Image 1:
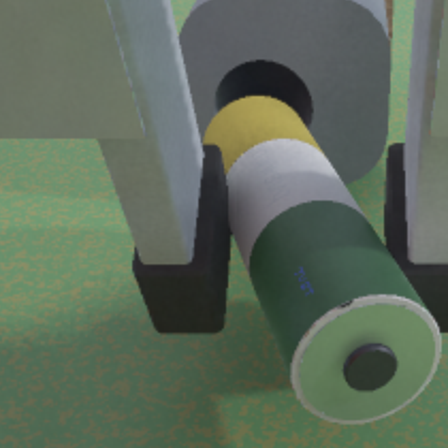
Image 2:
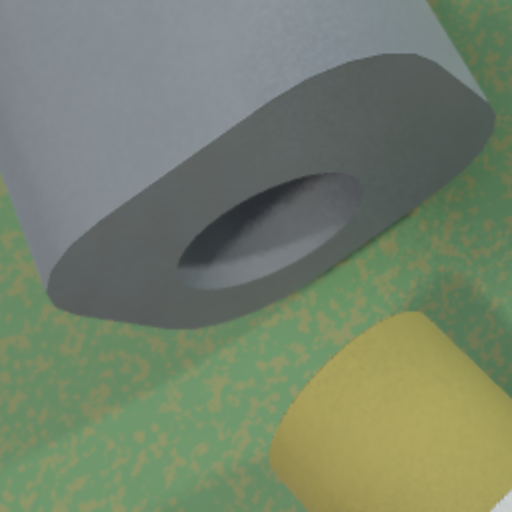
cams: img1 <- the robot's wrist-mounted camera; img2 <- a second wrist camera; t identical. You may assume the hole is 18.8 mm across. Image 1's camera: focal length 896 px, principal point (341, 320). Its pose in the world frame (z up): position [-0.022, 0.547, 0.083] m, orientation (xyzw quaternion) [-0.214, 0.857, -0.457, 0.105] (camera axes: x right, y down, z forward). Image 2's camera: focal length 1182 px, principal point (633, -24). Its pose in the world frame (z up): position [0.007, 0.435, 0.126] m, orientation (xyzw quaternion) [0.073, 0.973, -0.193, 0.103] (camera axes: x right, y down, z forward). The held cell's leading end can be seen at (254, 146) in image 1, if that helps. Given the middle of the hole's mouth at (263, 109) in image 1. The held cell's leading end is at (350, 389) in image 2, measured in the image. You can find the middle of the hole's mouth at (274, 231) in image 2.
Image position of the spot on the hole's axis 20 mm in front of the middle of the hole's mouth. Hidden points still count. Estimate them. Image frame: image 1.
(254, 151)
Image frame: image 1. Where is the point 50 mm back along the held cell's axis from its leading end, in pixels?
(333, 296)
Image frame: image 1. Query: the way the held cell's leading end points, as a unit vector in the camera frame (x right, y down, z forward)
[-0.28, -0.54, 0.79]
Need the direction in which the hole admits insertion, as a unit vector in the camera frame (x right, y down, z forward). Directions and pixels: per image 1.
[0.01, -0.56, 0.83]
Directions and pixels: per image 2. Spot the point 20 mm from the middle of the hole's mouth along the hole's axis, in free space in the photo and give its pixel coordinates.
(363, 414)
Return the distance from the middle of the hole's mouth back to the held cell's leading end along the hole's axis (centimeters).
1.7 cm
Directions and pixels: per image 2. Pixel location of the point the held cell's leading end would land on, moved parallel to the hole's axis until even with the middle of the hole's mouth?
(274, 232)
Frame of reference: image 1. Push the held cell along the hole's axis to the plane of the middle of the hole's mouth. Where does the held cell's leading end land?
(263, 110)
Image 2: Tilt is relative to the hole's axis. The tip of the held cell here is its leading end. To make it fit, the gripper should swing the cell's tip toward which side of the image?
Right
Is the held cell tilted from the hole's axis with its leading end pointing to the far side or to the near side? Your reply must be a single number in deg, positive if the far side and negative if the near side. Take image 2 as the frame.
6
